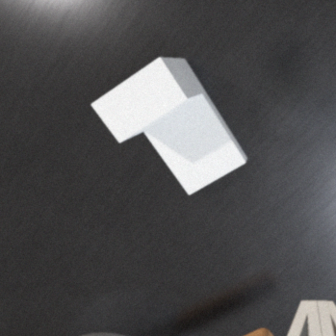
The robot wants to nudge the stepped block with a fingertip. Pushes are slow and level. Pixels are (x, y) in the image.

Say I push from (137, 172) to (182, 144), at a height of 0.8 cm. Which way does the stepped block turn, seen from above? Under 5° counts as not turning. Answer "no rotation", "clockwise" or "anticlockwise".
anticlockwise
